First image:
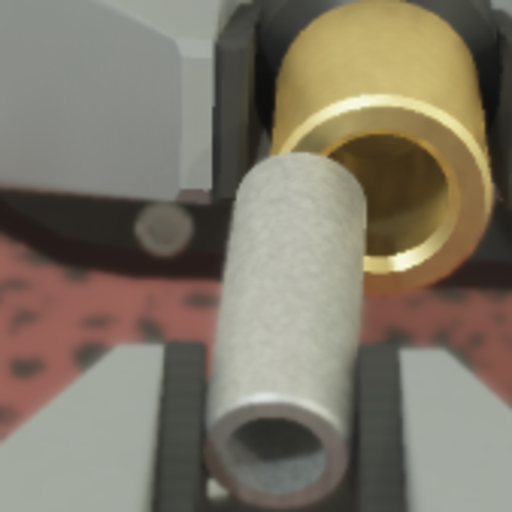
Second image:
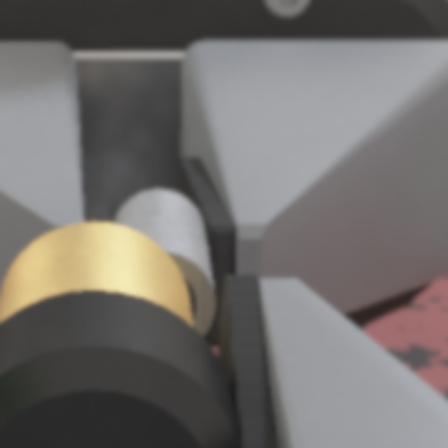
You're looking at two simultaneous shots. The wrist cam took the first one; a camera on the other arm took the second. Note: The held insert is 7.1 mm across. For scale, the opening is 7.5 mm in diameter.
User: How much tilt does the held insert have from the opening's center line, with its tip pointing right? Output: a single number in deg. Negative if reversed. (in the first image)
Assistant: 2
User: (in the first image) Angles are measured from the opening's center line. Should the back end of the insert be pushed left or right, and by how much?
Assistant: Right, 2°
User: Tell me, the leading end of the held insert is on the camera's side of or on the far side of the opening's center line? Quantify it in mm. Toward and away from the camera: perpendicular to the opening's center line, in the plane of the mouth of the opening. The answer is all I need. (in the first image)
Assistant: 0 mm
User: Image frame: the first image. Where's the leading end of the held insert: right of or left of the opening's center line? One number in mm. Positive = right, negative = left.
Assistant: -4
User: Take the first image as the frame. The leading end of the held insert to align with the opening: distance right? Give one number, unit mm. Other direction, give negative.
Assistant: 4
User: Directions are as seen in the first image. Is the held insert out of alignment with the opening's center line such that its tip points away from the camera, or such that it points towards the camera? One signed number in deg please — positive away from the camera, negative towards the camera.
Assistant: -7
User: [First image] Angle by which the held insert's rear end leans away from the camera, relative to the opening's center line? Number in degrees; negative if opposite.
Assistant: 7
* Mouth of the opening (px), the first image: x=380, y=202
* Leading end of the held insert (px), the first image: x=300, y=208
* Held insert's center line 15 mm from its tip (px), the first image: x=282, y=389
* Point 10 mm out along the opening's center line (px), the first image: x=382, y=297
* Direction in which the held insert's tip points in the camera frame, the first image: [0.07, -0.66, 0.75]
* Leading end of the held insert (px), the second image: x=160, y=304
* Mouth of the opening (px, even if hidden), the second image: x=94, y=309
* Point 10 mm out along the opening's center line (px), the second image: x=94, y=253
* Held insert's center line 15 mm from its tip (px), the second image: x=158, y=248
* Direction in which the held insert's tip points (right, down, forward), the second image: [-0.03, 0.30, -0.95]
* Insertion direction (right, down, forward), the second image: [0.00, 0.41, -0.91]
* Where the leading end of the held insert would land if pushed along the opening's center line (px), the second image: x=160, y=309
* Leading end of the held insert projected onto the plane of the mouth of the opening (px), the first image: x=301, y=200
